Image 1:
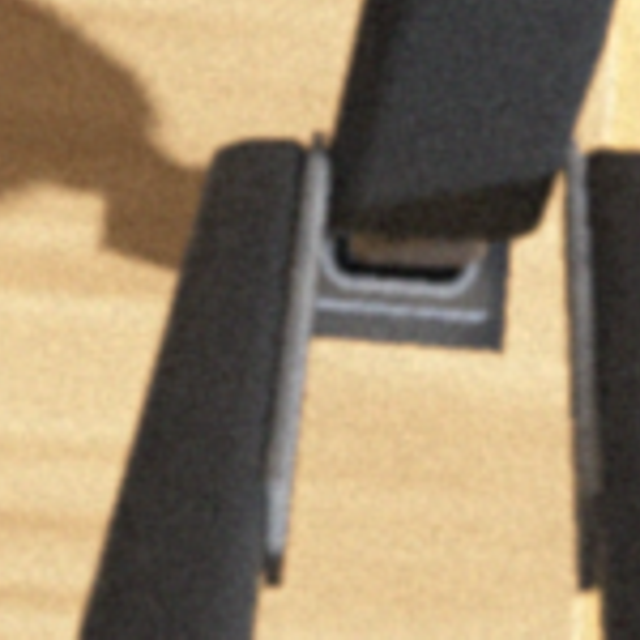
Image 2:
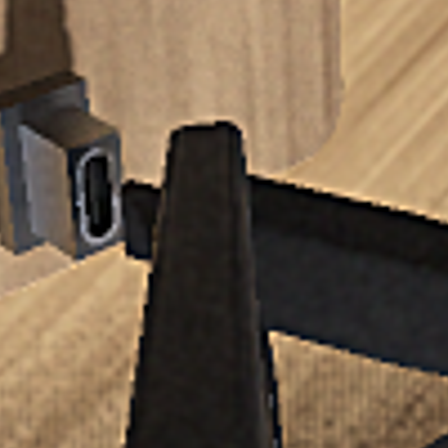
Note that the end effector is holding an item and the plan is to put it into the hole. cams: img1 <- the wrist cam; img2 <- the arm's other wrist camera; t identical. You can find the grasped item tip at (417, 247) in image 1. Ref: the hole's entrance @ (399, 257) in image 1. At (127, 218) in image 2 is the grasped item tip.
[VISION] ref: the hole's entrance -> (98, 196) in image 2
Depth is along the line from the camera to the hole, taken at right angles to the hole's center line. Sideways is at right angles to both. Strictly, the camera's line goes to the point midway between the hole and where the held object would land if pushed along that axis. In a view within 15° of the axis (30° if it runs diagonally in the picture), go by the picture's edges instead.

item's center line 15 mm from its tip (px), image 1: (454, 120)
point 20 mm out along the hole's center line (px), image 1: (417, 233)
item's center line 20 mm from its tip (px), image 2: (326, 269)
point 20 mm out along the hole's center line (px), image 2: (233, 278)
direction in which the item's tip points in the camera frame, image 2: [-0.90, -0.17, 0.40]
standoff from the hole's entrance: 4.0 mm
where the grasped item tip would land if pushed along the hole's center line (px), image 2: (102, 202)
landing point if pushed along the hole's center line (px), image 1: (413, 251)

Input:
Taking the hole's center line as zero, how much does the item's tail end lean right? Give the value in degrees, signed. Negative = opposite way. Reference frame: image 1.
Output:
+5

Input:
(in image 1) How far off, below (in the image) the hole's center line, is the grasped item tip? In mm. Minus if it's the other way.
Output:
-0.3

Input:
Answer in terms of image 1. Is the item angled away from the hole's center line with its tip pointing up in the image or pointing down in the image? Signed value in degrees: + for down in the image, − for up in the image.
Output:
+24

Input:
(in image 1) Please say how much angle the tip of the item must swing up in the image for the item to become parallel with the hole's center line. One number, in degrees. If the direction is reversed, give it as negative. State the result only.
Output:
+24
